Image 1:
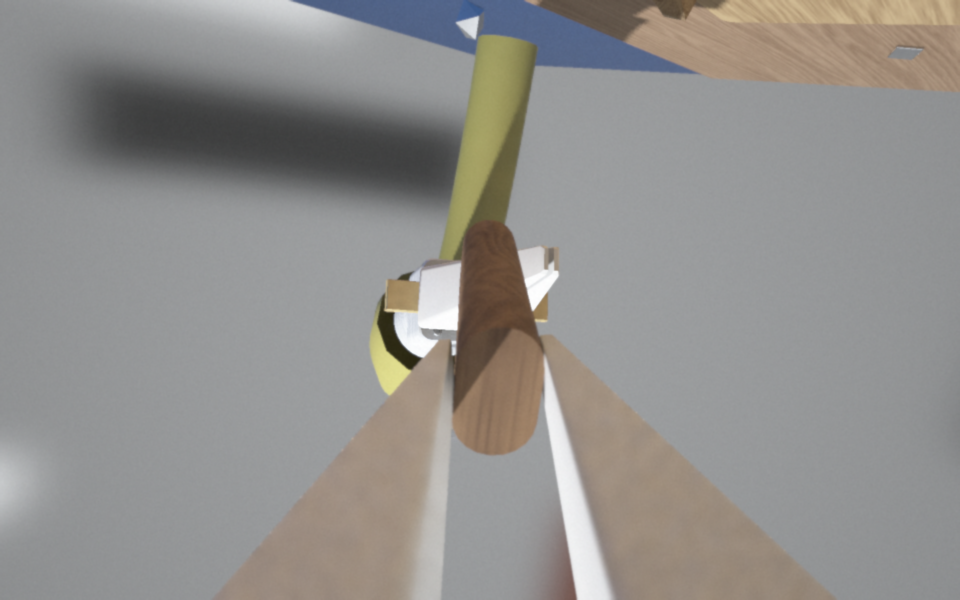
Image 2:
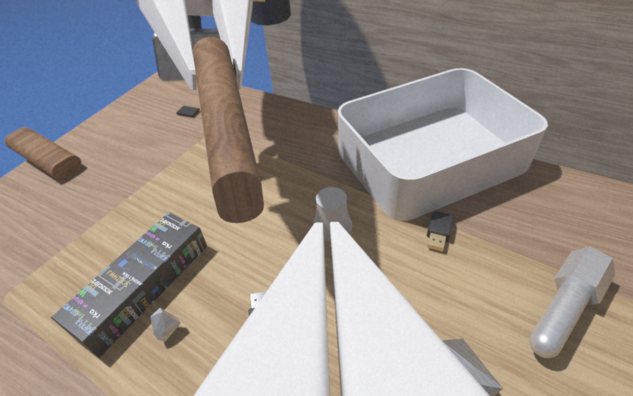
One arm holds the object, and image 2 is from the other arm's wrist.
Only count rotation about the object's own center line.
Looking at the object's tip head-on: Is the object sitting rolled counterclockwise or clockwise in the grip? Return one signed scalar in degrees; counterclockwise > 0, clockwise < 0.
9
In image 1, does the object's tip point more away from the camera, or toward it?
away
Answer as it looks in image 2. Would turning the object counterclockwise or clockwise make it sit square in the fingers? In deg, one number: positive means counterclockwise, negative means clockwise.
-9
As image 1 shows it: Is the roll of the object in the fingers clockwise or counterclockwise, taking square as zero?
clockwise
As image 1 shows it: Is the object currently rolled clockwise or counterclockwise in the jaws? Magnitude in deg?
9° clockwise
